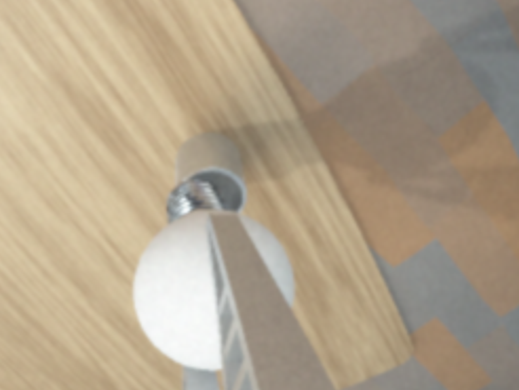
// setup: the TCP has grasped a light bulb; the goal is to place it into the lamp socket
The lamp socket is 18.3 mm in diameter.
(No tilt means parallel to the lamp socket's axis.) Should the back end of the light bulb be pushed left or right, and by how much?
Left, 6°
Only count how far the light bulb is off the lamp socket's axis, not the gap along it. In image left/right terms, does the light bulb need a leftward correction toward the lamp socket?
No
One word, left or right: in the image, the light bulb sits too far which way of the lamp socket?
left
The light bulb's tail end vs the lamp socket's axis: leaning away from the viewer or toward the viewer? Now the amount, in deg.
3° toward
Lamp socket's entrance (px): (211, 199)
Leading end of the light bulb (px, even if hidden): (194, 202)
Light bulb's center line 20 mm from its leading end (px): (203, 243)
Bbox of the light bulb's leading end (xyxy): [167, 179, 221, 225]
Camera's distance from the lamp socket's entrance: 17.8 cm
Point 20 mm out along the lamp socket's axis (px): (215, 242)
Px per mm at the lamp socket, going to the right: 3.5
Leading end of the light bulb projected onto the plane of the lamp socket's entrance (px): (194, 198)
